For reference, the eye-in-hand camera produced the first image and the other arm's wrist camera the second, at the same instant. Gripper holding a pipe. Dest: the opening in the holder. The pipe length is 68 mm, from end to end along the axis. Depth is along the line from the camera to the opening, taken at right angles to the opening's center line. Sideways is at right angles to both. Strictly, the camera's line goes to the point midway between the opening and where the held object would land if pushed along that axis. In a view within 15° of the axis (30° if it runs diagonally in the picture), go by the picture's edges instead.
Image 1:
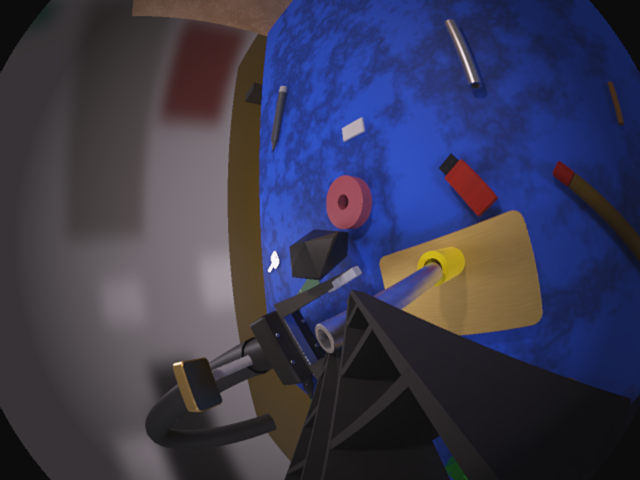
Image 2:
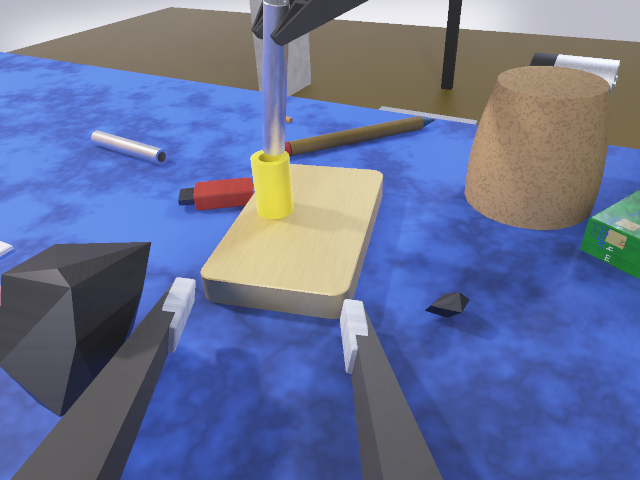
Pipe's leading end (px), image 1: (433, 272)
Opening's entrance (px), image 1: (432, 268)
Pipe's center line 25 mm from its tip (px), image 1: (406, 291)
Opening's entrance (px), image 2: (269, 156)
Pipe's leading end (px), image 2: (273, 149)
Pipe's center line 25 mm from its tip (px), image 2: (274, 101)
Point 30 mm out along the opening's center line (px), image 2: (263, 95)
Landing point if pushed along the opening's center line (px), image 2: (274, 155)
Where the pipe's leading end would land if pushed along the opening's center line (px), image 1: (436, 271)
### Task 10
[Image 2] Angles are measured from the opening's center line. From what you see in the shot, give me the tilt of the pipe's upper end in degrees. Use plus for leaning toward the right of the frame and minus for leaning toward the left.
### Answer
6°
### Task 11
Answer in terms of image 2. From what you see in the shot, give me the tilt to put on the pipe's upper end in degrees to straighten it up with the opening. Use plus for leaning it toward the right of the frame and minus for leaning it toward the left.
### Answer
-6°
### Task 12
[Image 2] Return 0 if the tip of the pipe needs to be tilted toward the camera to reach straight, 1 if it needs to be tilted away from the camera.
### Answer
0
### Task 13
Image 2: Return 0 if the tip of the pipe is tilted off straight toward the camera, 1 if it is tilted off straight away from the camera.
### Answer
1
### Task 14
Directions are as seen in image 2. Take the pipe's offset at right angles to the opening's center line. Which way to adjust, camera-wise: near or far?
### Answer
Near.
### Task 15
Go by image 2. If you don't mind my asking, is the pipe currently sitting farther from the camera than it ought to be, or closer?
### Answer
farther
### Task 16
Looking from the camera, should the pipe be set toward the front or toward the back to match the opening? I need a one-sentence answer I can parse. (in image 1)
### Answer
It should be set toward the back.
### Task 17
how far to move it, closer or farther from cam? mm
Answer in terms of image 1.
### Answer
farther, 1.4 mm
